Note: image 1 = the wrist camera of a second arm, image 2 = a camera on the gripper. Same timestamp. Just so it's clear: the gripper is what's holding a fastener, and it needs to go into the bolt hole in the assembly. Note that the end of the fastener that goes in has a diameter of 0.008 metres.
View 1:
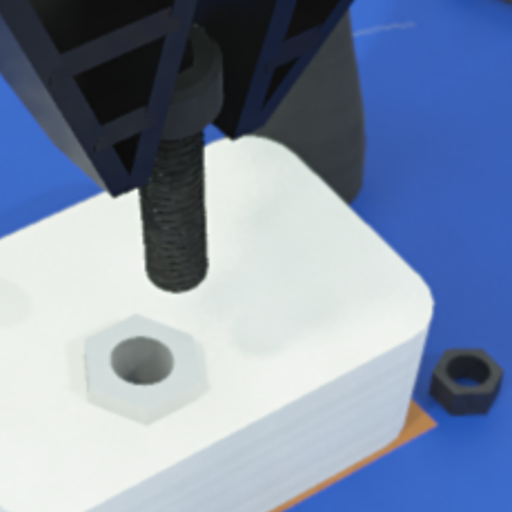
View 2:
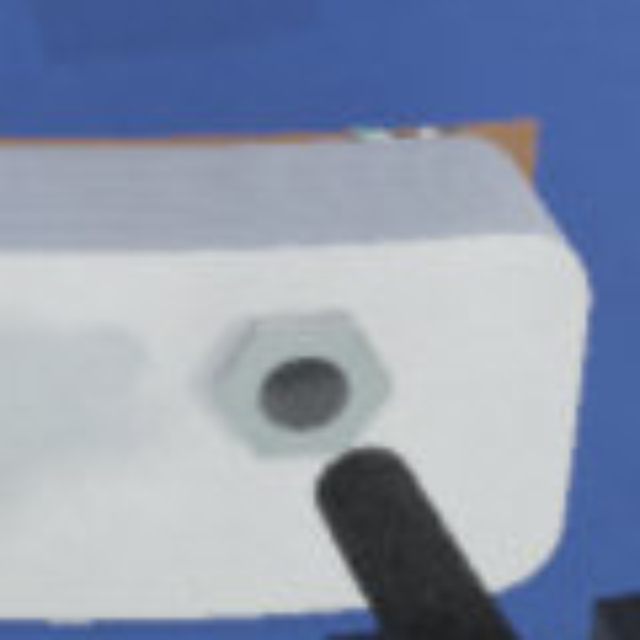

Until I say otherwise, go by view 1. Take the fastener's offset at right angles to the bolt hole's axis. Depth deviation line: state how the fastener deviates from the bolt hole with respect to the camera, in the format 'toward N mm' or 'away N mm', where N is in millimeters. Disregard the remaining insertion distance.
toward 5.9 mm
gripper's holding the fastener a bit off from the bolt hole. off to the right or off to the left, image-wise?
to the right
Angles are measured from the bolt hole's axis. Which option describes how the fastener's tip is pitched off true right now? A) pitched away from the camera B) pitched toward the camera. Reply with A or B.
A
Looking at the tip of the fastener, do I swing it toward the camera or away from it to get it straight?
Toward
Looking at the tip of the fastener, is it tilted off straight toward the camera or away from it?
Away
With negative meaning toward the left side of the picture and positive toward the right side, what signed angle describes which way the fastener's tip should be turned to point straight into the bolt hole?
-6°
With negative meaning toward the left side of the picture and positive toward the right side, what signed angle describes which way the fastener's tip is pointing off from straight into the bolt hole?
+6°
